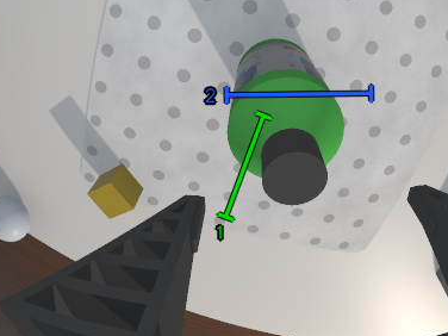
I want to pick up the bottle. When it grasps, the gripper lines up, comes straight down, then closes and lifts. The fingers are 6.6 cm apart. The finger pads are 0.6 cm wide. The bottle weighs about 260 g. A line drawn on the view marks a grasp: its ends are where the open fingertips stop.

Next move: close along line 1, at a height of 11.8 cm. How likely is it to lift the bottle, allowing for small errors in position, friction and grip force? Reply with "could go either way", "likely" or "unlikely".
unlikely
